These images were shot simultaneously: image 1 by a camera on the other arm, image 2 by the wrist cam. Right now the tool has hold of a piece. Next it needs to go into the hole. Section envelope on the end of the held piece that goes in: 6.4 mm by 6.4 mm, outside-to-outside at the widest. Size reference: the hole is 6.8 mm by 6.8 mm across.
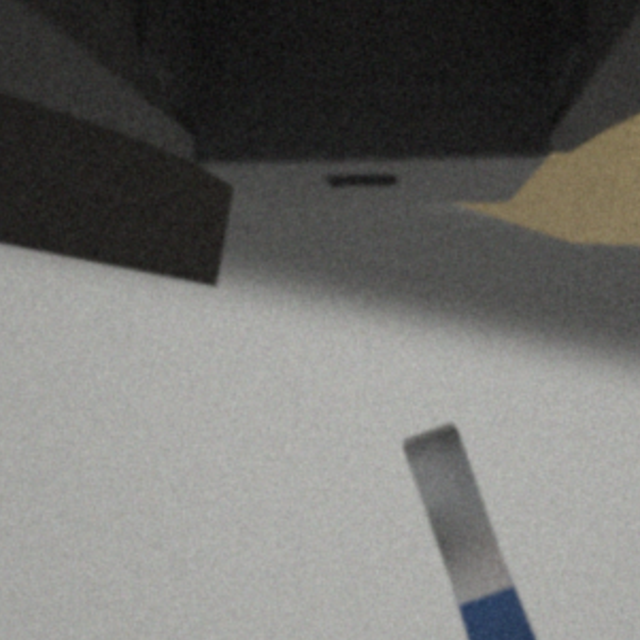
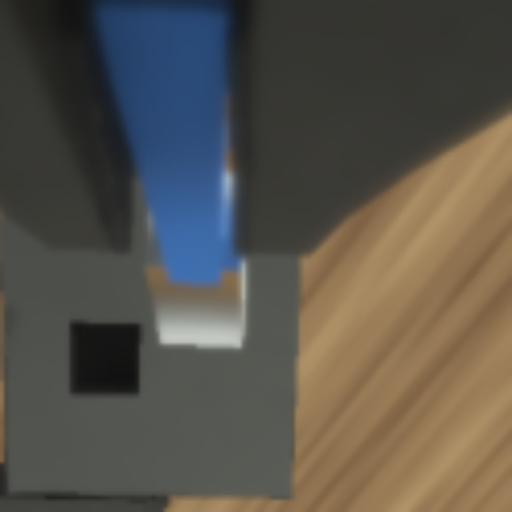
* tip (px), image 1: [428, 433]
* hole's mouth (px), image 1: [361, 180]
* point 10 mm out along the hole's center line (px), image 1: [365, 285]
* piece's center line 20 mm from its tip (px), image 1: [486, 596]
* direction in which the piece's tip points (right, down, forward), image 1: [-0.33, -0.94, -0.07]
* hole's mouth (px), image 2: [105, 359]
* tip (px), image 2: [203, 306]
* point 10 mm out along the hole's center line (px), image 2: [100, 366]
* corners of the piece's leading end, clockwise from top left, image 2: [165, 263], [246, 267], [242, 348], [161, 344]
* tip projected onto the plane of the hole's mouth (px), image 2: [197, 297]
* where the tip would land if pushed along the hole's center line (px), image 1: [423, 192]
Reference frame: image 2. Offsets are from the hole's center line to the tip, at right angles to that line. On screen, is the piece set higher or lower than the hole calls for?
higher
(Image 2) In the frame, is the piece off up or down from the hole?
up
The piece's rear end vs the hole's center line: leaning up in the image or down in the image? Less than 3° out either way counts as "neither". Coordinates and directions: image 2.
up
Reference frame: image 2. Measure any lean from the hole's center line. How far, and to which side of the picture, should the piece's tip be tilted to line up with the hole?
3° to the left
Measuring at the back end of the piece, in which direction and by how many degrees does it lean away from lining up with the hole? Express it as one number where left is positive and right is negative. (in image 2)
+3°
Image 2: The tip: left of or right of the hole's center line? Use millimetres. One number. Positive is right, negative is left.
9.1
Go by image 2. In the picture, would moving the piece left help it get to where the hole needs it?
Yes
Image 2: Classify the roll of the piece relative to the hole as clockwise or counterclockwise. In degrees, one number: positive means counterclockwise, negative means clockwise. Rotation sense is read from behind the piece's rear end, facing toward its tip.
-2
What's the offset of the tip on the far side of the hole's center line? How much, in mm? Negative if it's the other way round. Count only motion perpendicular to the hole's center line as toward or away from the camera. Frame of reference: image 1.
8.7
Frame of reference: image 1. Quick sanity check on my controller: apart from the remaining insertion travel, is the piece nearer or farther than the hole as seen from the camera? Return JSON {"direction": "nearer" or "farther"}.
{"direction": "farther"}
